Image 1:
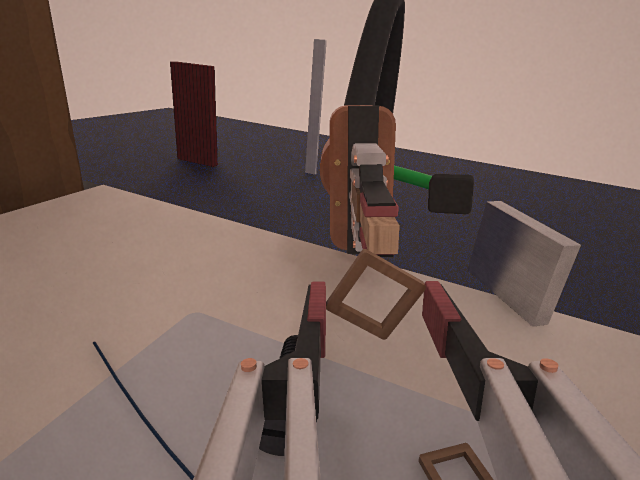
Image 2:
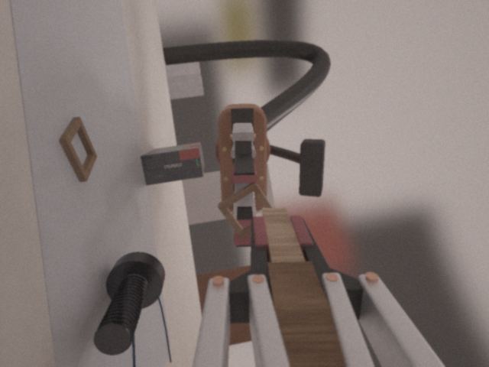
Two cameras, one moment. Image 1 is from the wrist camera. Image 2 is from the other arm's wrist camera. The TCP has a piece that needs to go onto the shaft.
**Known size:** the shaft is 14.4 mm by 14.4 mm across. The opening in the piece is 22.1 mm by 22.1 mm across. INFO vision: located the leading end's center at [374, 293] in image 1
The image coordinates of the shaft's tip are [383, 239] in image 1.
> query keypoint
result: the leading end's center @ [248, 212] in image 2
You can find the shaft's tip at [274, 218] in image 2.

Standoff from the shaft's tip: 26.3 mm
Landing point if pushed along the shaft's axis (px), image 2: [249, 229]

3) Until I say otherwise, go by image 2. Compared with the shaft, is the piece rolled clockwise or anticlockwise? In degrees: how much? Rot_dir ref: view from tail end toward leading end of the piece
32 degrees clockwise
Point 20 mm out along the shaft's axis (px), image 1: [389, 254]
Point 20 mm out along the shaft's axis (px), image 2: [271, 205]
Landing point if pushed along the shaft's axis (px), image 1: [368, 269]

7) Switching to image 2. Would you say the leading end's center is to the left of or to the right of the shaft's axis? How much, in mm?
16.2 mm left

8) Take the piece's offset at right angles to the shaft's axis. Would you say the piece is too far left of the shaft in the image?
Yes

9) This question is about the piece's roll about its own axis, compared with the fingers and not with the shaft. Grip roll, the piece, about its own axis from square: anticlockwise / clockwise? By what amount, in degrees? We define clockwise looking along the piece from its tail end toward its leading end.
32 degrees clockwise

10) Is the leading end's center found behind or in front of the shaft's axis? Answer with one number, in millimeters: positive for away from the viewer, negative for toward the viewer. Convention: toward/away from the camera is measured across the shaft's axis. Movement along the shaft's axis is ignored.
4.9

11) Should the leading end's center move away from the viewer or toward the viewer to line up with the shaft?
Toward
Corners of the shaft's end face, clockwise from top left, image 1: [369, 225], [399, 225], [398, 253], [368, 253]
